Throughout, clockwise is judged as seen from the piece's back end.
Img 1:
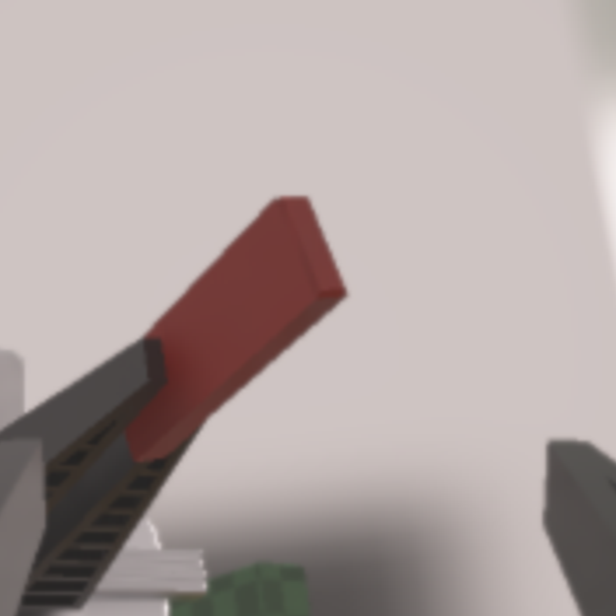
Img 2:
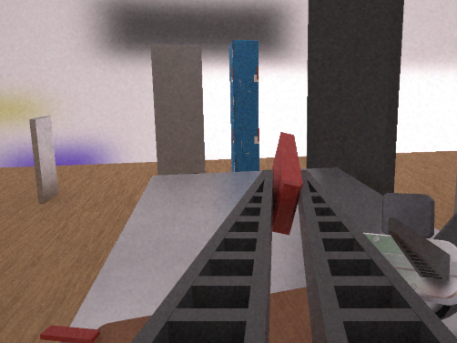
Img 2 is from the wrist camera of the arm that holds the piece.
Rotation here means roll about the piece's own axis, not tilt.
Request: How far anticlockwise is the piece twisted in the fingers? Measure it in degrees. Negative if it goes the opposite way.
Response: -13
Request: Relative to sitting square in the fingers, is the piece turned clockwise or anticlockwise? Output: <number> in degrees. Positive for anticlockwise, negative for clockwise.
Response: -13
